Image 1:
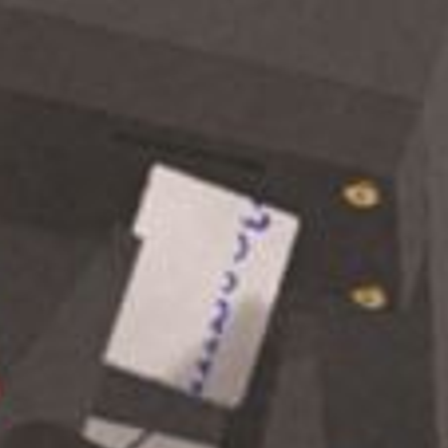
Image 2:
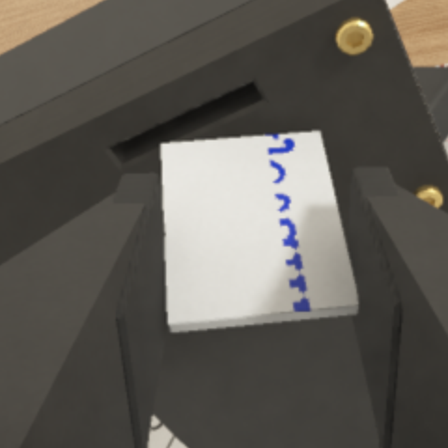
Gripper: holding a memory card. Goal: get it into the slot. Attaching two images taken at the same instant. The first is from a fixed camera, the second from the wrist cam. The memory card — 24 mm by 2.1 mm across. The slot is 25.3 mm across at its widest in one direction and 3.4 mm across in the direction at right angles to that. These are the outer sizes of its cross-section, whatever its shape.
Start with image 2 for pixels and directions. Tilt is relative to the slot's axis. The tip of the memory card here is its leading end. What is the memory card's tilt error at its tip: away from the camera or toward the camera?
The tip is off by 11° toward the camera.

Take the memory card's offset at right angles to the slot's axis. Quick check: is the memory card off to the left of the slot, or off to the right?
It's off to the right.

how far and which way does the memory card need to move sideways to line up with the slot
8.7 mm left

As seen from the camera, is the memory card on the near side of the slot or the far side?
far

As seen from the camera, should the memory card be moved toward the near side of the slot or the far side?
near

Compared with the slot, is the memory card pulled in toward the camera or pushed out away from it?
Pushed out

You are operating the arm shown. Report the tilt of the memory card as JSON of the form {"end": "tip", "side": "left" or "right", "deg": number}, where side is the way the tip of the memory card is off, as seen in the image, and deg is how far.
{"end": "tip", "side": "left", "deg": 6}

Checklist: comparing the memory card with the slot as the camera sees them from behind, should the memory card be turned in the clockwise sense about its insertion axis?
No

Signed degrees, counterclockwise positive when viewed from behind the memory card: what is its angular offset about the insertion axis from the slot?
-26
